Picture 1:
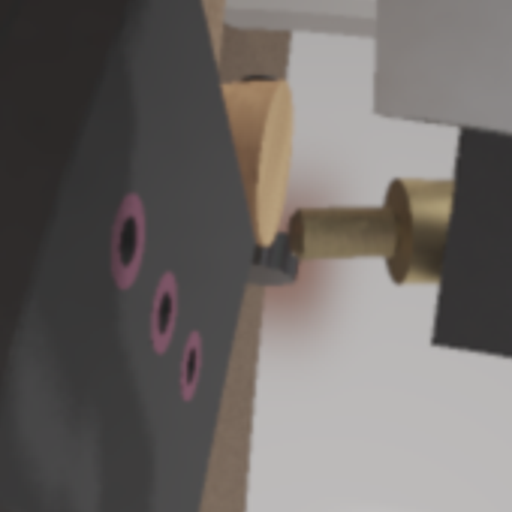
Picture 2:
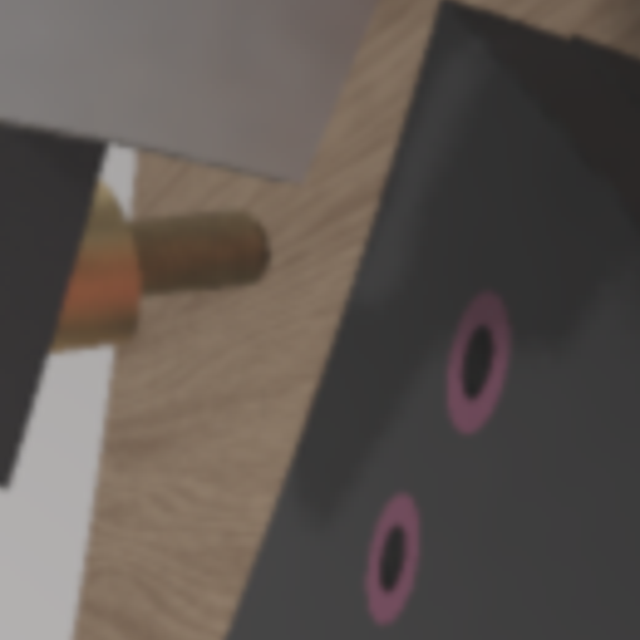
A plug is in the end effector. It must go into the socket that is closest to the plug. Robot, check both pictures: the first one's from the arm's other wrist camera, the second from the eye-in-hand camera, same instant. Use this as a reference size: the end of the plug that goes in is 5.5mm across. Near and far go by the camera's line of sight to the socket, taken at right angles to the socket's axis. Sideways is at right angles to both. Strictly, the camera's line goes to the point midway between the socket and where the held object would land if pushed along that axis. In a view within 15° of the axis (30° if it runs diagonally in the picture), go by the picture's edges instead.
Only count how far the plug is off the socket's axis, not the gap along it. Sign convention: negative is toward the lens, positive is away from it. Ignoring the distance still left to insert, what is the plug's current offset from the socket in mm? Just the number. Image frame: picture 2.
-1.9

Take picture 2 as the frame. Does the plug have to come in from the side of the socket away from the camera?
No

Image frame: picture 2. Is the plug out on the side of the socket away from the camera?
No

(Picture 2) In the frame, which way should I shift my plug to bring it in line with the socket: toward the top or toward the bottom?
bottom

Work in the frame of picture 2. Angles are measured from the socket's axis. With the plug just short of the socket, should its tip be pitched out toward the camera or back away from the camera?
Out toward the camera

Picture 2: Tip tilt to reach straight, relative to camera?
11.1° toward the camera.

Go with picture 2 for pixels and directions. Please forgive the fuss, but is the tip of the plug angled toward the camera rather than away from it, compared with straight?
No

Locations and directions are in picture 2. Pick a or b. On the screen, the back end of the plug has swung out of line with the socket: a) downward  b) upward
a

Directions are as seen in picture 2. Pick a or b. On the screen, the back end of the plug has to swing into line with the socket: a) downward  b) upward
b
